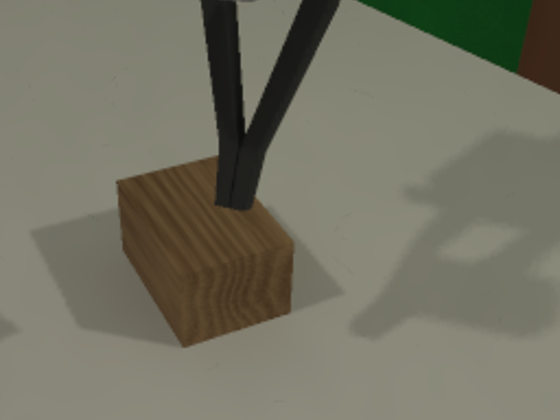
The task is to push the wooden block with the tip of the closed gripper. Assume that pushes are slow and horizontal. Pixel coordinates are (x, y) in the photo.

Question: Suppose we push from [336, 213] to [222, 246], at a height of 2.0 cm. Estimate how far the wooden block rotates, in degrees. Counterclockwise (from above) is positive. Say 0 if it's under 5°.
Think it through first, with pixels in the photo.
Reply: In the photo, it goes mostly left.
The center of mass is at [202, 246]. Projected to the push's height, it's at [202, 251].
The push's line passes through the center of mass.
Pushing left, through the center of mass, slides it with almost no turn.
Answer: 0
